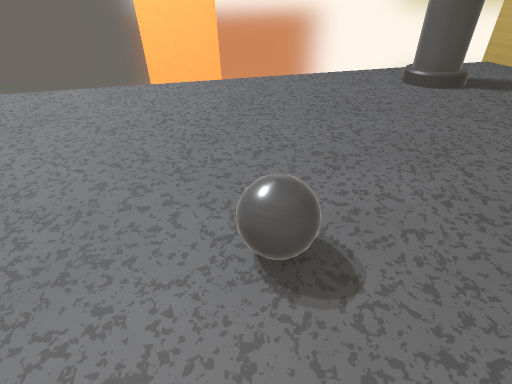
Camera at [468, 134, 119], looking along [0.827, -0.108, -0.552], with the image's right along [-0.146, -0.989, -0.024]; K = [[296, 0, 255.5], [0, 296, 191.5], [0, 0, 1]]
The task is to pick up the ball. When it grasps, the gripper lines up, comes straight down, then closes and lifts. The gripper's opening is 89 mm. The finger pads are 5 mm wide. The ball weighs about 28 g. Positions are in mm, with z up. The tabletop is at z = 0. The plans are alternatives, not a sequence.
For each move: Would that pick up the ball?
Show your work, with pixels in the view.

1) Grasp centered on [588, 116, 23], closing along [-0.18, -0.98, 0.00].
Open fingertips: [177, 217] and [348, 217]
Their height above the table: 23 mm
Way in: clear.
The fingers overlap it by 21 mm from their tips.
Width at the pads: 43 mm
Once gripped, the pads press on it about 5° from head-on.
Weight: about 28 g
Center of mass: [278, 216], 2 mm horizontally from the middle of where it's gripped
The pads can hold that.
Answer: Yes

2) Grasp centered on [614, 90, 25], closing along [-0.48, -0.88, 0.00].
Open fingertips: [229, 171] and [376, 196]
Their height above the table: 25 mm
Way in: clear.
Between the pads: nothing. They close 6 mm to the side of it.
Answer: No

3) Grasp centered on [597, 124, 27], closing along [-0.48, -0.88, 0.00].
Open fingertips: [173, 189] and [328, 220]
Their height above the table: 27 mm
Way in: clear.
The fingers overlap it by 18 mm from their tips.
Width at the pads: 42 mm
Once gripped, the pads press on it about 10° from head-on.
Weight: about 28 g
Center of mass: [278, 216], 1 mm horizontally from the middle of where it's gripped
The pads can hold that.
Answer: Yes
